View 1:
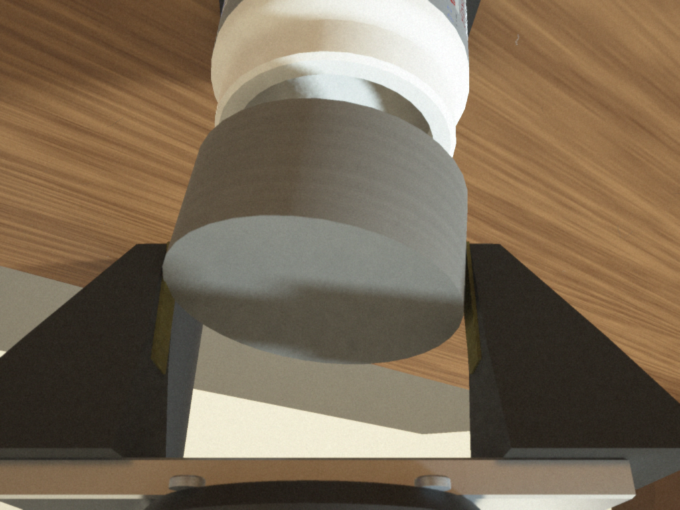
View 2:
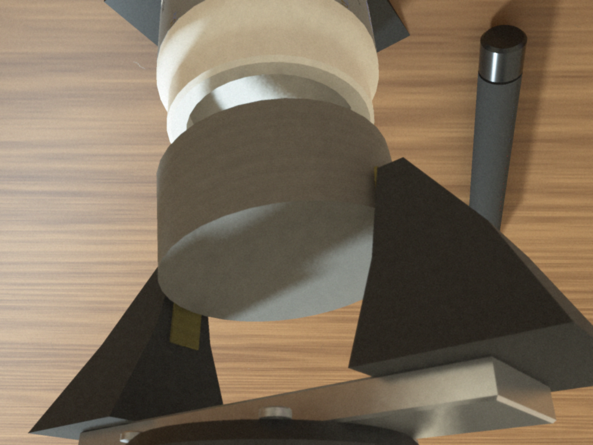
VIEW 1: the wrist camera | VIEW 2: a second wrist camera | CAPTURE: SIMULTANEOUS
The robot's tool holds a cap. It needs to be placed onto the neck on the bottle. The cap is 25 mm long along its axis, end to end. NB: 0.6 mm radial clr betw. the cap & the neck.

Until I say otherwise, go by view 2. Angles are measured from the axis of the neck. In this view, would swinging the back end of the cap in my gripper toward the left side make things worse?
No
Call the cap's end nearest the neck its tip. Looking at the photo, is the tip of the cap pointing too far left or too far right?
It's pointing too far left.
